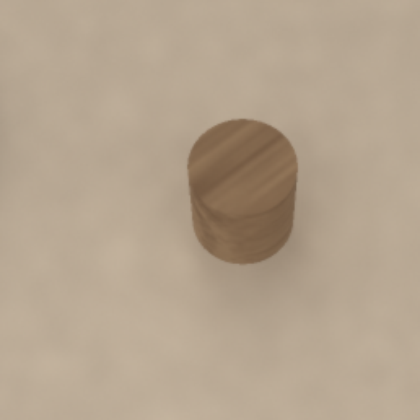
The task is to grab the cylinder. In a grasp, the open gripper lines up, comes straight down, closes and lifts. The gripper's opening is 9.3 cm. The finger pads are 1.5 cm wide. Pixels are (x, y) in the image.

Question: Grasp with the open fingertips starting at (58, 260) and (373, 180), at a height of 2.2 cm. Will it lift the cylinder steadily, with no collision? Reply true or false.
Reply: true
